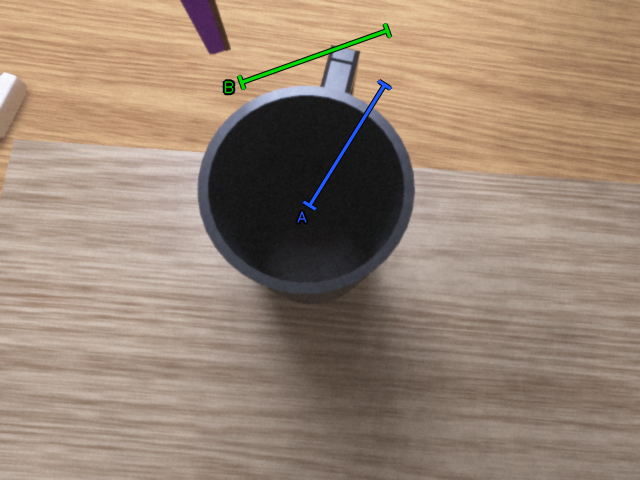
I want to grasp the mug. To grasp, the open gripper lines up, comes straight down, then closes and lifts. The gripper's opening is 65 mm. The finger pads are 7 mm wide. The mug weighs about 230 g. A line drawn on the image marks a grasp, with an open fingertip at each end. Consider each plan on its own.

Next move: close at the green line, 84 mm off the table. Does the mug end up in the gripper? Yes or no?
No

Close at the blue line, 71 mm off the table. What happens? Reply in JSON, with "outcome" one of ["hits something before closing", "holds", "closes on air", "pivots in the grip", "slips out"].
{"outcome": "holds"}
